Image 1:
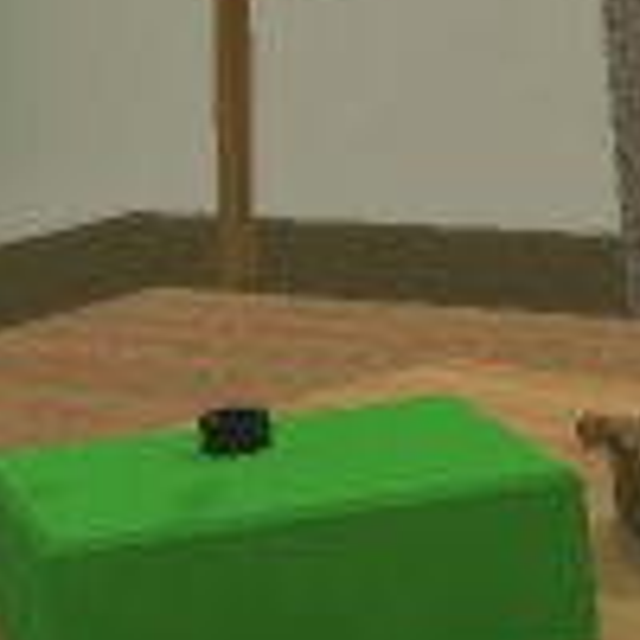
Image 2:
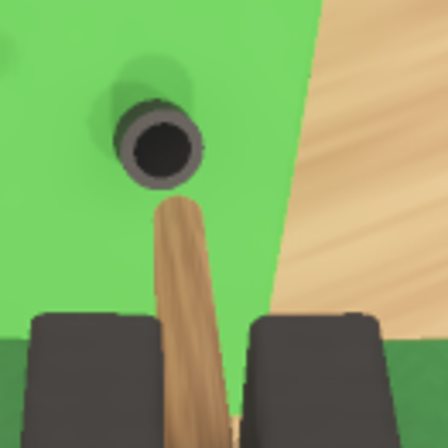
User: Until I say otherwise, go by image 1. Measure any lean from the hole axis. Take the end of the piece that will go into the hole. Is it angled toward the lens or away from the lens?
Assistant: Away from the lens
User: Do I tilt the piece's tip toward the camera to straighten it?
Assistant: Yes.
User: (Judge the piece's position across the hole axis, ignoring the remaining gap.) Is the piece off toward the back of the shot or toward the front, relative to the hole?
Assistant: Toward the front
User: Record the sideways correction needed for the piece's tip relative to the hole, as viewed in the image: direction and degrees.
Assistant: Right, 4°
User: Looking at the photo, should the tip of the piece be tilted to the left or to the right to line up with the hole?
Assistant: To the right.
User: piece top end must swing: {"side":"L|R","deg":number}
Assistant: {"side":"L","deg":4}
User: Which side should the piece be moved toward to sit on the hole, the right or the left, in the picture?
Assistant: left
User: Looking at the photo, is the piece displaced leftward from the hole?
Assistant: No
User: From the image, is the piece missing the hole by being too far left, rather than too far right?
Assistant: No
